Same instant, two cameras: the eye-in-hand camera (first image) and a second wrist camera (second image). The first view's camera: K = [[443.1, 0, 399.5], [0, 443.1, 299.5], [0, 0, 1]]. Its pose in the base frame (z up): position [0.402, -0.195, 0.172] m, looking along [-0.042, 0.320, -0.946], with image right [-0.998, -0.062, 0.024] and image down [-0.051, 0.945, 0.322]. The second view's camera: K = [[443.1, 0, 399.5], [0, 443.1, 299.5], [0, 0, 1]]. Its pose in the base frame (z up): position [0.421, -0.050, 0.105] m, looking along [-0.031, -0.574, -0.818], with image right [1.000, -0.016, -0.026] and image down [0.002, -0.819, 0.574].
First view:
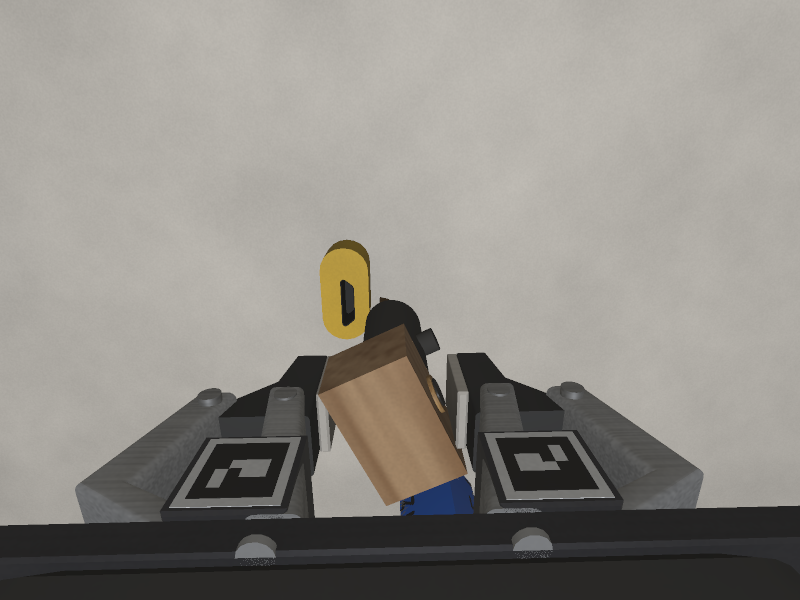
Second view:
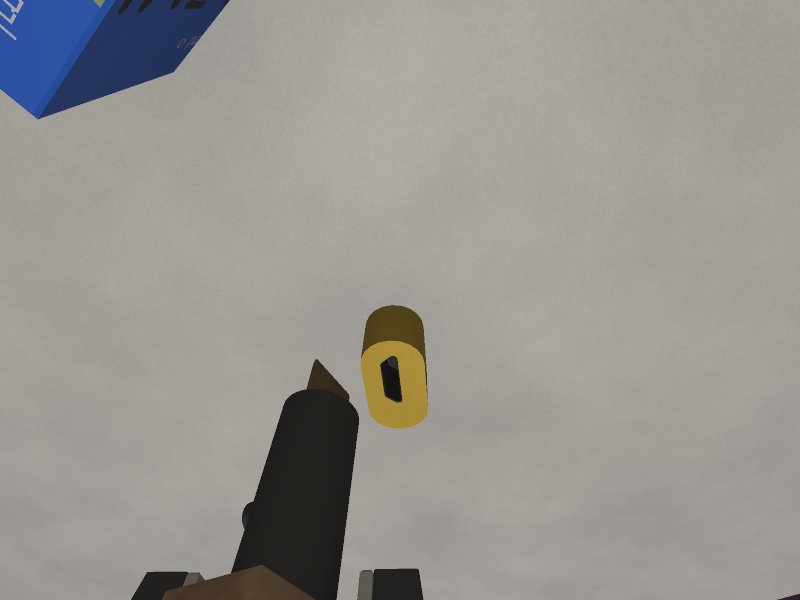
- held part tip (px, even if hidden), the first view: [392, 313]
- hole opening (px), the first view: [347, 303]
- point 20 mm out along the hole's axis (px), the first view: [342, 323]
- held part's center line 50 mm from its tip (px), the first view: [394, 380]
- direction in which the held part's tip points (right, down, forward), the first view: [-0.02, -0.32, 0.95]
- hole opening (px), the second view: [391, 380]
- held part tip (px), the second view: [329, 378]
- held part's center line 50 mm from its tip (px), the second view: [286, 576]
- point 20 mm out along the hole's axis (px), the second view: [387, 439]
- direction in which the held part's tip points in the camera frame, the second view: [0.03, -0.57, 0.82]
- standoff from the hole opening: 2 mm
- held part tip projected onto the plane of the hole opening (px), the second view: [330, 373]
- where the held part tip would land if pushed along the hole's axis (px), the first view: [392, 311]

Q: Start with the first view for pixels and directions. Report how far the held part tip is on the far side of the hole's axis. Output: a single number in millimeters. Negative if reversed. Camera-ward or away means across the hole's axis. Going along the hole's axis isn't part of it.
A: 1

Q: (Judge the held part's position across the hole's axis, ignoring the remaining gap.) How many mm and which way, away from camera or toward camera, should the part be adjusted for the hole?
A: 1 mm toward the camera.

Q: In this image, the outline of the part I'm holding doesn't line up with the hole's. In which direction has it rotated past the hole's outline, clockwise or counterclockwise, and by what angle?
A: Counterclockwise, 25°.

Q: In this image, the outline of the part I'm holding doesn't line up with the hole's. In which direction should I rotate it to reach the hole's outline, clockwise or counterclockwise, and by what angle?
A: Clockwise, 25°.

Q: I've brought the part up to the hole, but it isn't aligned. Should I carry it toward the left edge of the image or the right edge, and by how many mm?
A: The left edge, 17 mm

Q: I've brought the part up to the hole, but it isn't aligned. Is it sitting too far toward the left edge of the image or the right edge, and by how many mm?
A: The right edge, 17 mm

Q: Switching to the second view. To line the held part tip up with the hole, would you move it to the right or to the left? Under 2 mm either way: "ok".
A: right

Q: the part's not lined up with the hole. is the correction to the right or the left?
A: to the right
